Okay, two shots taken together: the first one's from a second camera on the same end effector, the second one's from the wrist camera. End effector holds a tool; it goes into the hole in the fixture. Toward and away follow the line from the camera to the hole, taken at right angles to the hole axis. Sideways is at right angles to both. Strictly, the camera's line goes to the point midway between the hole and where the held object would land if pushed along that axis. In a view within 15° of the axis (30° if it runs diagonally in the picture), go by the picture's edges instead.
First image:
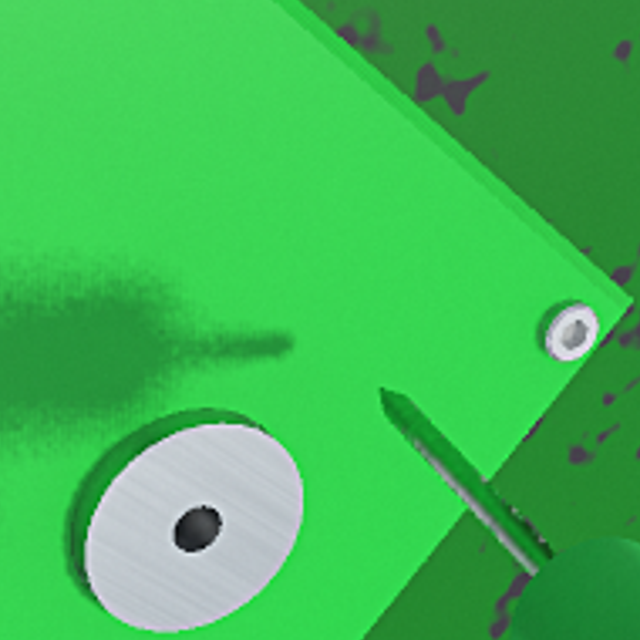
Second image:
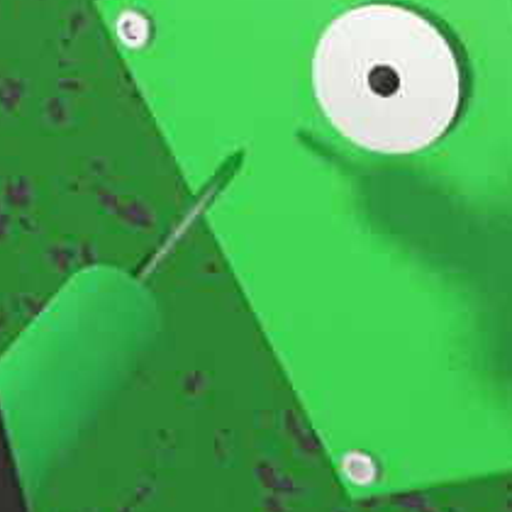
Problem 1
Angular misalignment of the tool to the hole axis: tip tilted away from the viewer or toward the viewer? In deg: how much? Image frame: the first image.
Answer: 9° away
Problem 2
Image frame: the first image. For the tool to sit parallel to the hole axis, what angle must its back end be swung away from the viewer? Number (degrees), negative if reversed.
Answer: 9
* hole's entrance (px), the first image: (197, 529)
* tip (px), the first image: (380, 389)
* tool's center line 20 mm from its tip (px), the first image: (492, 510)
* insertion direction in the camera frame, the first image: [-0.62, -0.47, 0.62]
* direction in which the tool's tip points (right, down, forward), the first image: [-0.51, -0.44, 0.74]
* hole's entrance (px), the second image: (383, 80)
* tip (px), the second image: (243, 150)
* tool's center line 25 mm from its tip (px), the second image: (154, 259)
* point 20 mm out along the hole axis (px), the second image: (299, 142)
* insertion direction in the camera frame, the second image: [0.62, -0.41, 0.66]
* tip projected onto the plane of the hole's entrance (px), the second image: (270, 131)
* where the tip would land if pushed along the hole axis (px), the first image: (336, 351)
